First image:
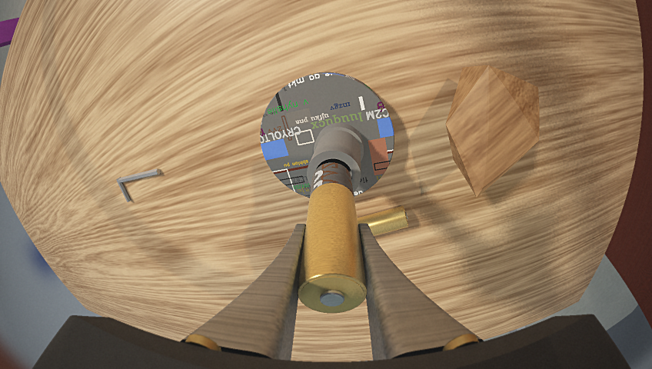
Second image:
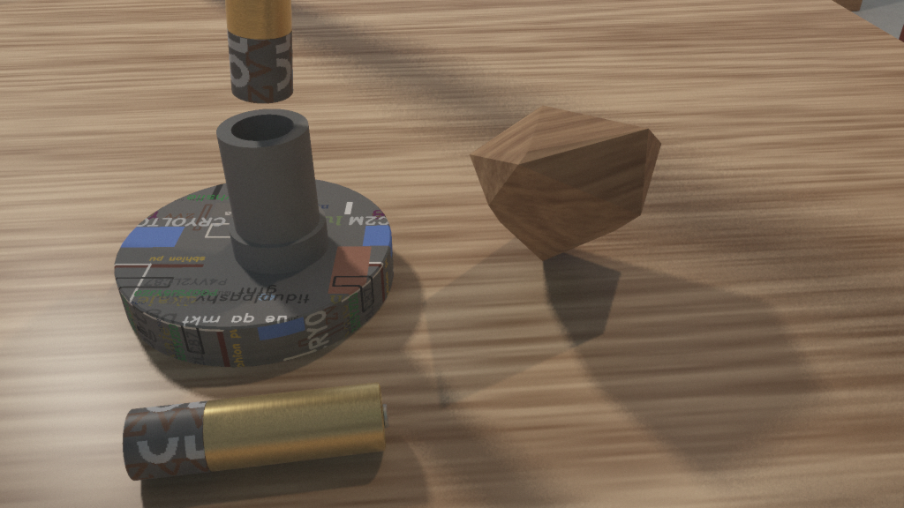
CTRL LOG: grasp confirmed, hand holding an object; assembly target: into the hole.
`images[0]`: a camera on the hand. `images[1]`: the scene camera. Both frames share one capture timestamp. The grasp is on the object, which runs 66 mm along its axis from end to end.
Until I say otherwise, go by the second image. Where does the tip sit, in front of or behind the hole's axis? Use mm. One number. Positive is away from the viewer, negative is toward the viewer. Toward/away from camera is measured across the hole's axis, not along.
+2.8
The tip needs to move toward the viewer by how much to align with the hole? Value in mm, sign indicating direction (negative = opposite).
+2.8
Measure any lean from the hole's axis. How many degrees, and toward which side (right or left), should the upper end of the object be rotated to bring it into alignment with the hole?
5° to the left
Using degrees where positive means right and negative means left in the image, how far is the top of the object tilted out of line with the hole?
5°
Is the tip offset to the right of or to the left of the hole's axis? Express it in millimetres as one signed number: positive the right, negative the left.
+1.6
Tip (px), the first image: (331,179)
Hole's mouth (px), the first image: (333,175)
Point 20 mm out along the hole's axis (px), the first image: (329,196)
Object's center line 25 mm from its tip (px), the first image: (331,210)
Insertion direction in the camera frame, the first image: [0.13, -0.48, 0.87]
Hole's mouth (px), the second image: (262,127)
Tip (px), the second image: (262,91)
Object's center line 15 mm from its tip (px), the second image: (260,43)
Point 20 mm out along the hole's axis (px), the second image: (252,64)
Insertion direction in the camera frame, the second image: [0.01, 0.82, 0.57]
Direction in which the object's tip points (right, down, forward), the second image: [-0.10, 0.81, 0.58]
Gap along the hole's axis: 10.3 mm
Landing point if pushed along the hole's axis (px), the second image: (267,122)
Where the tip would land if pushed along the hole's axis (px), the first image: (333,170)
